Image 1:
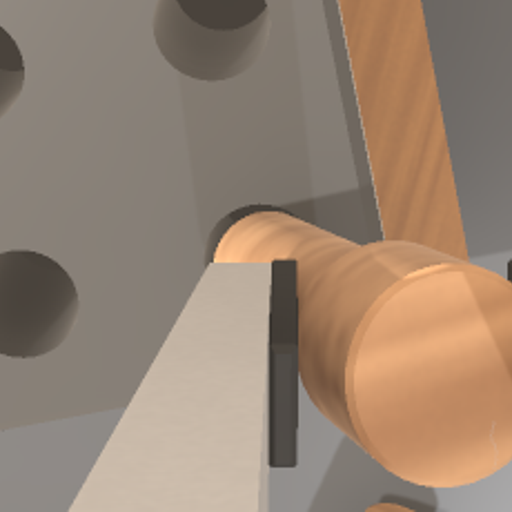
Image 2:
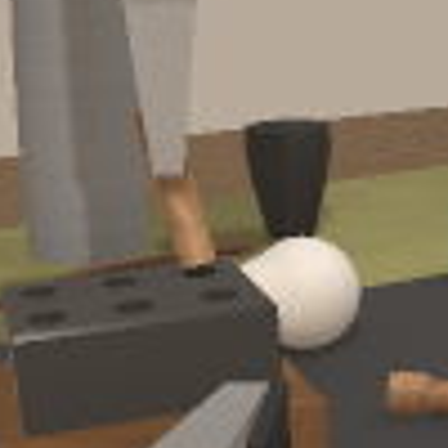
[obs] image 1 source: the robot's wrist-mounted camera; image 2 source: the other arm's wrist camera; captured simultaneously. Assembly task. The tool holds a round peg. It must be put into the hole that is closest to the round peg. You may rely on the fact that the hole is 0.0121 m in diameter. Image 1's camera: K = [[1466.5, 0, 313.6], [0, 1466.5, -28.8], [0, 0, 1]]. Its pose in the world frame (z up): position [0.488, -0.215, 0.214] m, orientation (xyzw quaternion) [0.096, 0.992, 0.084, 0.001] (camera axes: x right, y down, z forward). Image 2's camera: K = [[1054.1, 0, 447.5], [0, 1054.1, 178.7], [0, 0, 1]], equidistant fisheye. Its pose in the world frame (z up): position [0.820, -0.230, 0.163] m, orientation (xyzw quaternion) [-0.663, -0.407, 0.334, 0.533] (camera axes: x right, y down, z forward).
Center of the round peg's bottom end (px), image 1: [267, 267]
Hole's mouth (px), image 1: [260, 258]
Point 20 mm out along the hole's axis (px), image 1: [256, 336]
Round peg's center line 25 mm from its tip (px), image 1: [338, 309]
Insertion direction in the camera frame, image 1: [-0.01, -0.17, 0.99]
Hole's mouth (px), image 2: [199, 271]
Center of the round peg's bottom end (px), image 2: [199, 264]
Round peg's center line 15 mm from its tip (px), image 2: [186, 219]
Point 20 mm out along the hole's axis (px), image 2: [194, 210]
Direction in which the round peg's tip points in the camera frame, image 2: [0.28, 0.96, 0.00]
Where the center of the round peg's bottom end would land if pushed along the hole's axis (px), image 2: [199, 271]
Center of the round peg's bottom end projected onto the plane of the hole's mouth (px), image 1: [268, 260]
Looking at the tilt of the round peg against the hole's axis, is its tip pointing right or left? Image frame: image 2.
Right
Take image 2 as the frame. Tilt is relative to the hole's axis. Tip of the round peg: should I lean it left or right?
Left.
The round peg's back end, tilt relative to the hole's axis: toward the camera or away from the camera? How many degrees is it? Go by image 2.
16° away
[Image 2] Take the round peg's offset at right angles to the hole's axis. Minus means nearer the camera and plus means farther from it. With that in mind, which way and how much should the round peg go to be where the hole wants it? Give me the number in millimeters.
-0.8 mm
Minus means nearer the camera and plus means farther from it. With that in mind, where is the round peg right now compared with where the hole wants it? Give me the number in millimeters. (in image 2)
+0.8 mm
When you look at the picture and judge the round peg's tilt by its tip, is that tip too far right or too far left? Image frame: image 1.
The tip is too far left.
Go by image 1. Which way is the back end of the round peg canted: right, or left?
It's canted right.
